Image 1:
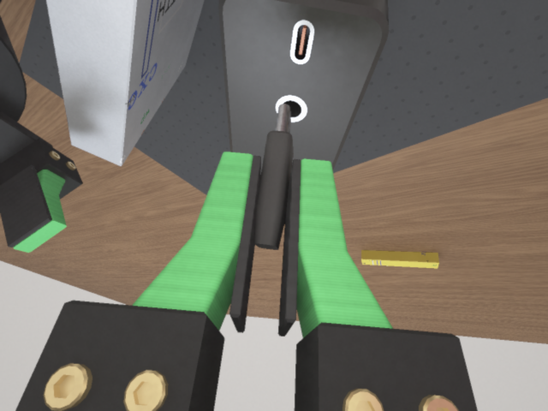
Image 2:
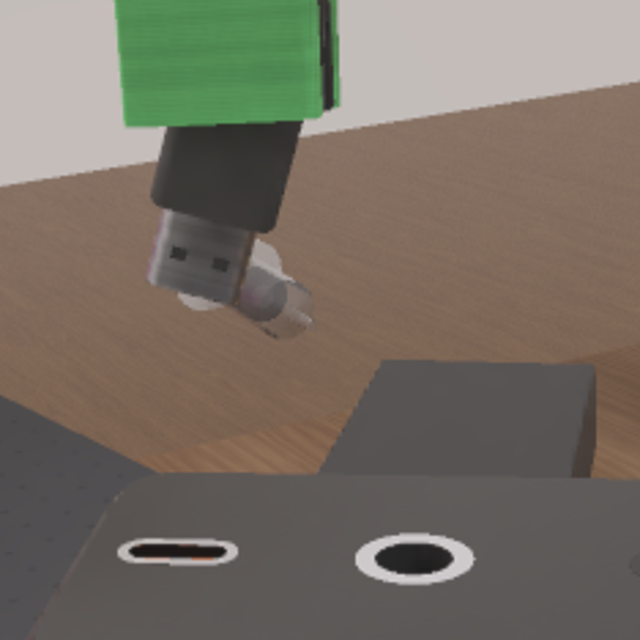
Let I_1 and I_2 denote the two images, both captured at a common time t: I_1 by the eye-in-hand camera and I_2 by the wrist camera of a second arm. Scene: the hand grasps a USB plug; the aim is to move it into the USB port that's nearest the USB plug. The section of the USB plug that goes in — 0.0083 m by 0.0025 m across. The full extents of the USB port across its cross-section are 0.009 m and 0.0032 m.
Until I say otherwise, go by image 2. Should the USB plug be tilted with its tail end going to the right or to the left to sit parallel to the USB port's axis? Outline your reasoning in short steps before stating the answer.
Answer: Tip at (191, 292)
10 mm back along its center line: (220, 181)
If it were straight, that would be at (182, 178)
The difference has a component of 36.9 px to the right
At about 11.86 px/mm, that's 36.9 / 11.86 = 3.1 mm
Its tail end leans asin(3.1 / 10) = 18° that way, so its tip points to the left
So: Left
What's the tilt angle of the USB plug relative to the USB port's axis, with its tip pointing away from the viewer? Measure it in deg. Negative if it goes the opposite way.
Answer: 0
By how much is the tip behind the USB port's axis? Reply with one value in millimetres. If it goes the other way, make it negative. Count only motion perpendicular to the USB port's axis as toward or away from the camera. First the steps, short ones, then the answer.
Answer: Image 2: tip at (191, 292), USB port at (177, 552)
Image 1: tip at (285, 114), USB port at (301, 43)
Let g be the gap along the axis, d the offset away from image 2's camera, and s the offset to the right in image 2
s ≈ 2.9 mm
In image 2 it looks 21.7 mm out along the axis: 0.91 g + 0.41 d = 21.7
In image 1 it looks 0.6 mm across the axis (right is positive): 0.94 d + 0.33 s = 0.6
Solving: g = 24.0 mm, d = -0.4 mm
So: -0.4
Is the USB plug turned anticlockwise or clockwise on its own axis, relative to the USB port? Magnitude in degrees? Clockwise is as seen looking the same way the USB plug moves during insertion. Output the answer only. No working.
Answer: Anticlockwise, 7 degrees
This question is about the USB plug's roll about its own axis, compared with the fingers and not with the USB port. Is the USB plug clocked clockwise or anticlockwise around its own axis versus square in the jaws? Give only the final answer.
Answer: Anticlockwise
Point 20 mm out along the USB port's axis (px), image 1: (288, 91)
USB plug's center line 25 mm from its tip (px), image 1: (269, 224)
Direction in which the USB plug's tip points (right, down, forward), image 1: [0.13, -0.96, 0.24]
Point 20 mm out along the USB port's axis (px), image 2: (160, 337)
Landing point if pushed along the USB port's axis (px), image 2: (210, 551)
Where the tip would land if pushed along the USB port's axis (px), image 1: (300, 54)
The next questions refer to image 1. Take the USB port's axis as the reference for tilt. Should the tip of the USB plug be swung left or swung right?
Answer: It should be swung right.
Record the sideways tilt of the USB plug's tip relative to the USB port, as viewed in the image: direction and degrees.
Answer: Left, 6°
